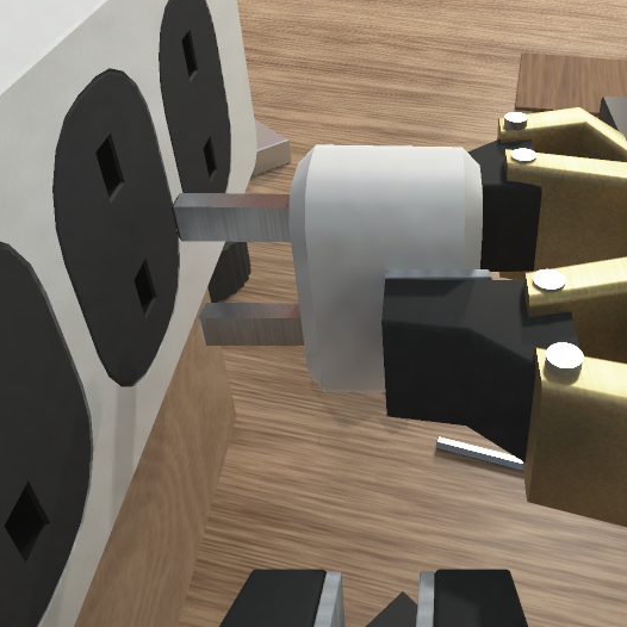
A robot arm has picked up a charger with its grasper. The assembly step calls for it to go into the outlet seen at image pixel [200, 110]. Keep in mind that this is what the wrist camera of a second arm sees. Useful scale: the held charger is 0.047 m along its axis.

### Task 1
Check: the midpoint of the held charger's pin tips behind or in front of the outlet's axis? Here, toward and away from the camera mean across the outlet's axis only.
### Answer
In front
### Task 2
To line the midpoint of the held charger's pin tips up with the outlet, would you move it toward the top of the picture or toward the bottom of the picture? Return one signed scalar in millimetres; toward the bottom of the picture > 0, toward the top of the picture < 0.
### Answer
-29.1
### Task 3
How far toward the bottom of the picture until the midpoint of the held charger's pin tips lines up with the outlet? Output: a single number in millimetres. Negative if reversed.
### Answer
-29.1
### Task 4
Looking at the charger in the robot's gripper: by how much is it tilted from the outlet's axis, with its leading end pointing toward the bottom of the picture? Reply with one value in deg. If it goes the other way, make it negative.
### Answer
0
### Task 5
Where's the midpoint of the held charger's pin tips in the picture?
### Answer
(191, 273)
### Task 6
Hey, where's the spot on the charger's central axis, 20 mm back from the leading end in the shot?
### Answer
(314, 274)
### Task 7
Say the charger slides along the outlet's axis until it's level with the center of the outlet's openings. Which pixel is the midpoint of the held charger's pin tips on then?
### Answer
(151, 273)
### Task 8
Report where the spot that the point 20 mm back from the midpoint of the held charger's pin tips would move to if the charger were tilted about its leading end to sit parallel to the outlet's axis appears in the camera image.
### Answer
(314, 274)
